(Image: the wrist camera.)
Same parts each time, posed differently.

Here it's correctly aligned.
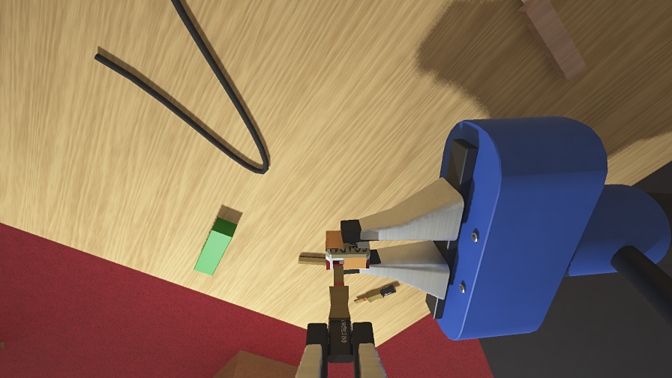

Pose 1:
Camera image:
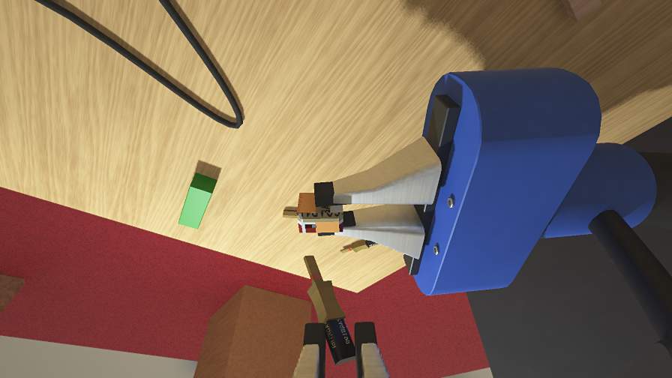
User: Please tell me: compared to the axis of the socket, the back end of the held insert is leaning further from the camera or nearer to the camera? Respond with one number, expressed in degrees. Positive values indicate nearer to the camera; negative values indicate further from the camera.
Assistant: -5
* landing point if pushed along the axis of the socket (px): (310, 233)
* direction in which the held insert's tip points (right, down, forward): [-0.37, -0.66, 0.65]
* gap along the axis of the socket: 15 mm

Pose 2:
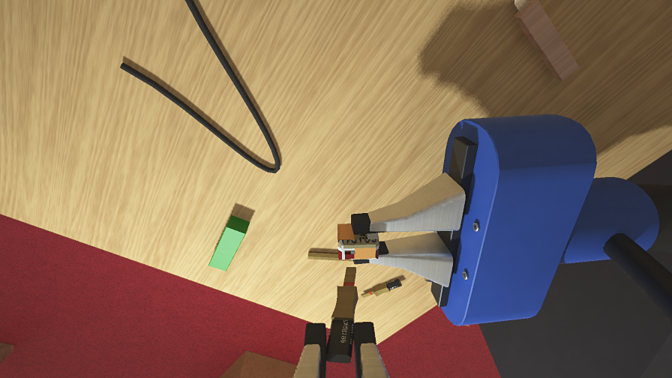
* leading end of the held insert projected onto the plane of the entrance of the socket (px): (349, 247)
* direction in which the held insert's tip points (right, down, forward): [0.15, -0.45, 0.88]
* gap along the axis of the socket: 17 mm

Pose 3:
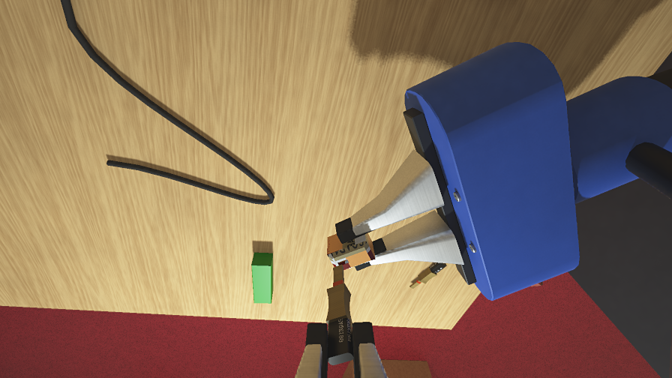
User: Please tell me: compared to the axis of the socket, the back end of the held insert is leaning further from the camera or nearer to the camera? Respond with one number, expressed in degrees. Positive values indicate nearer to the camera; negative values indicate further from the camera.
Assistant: -1
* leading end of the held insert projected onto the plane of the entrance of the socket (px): (338, 253)
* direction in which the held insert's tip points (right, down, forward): [-0.01, -0.47, 0.88]
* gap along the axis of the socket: 10 mm

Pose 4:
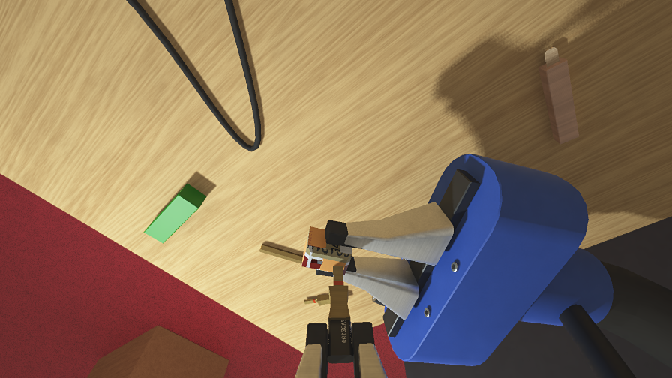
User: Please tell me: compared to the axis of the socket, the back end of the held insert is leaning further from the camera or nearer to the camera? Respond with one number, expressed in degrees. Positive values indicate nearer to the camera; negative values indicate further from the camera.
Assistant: 0
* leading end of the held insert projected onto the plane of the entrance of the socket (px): (338, 267)
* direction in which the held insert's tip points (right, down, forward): [-0.01, -0.46, 0.89]
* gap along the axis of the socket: 0 mm

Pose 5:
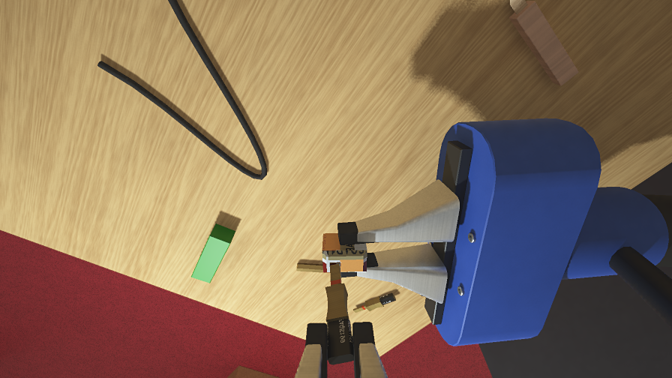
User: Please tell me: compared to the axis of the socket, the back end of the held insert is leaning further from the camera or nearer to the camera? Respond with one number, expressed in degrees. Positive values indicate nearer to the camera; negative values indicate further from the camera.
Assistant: -5
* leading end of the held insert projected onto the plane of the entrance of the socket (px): (335, 261)
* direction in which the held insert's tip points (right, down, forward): [-0.05, -0.49, 0.87]
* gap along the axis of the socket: 3 mm

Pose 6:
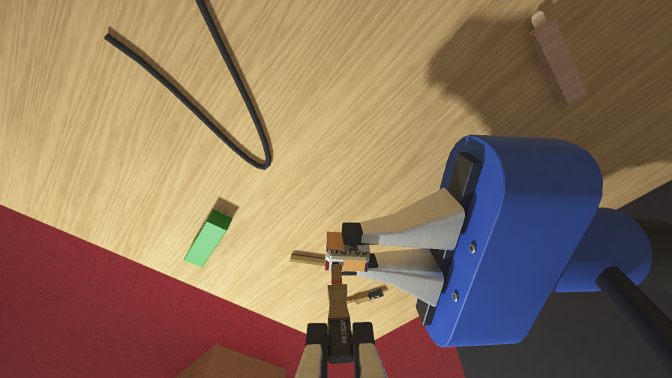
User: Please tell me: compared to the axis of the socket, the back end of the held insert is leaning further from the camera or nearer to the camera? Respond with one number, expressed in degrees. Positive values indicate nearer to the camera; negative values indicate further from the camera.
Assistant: -3
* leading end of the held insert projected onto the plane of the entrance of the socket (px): (335, 258)
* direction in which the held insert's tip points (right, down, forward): [-0.04, -0.50, 0.87]
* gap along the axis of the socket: 5 mm

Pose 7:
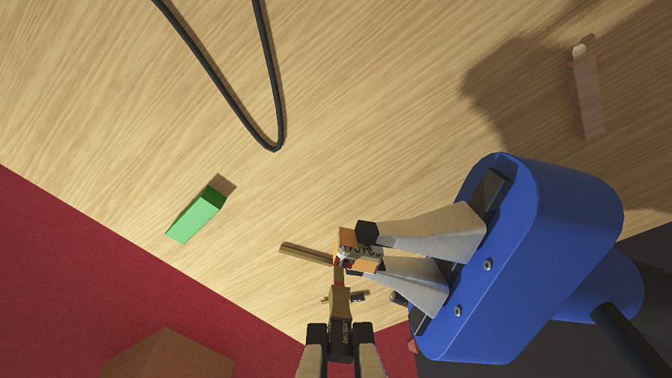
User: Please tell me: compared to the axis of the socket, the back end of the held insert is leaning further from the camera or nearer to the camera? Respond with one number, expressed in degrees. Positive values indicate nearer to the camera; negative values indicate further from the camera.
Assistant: 0
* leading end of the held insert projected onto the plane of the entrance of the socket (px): (338, 267)
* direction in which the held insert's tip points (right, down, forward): [-0.01, -0.46, 0.89]
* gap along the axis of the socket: 0 mm
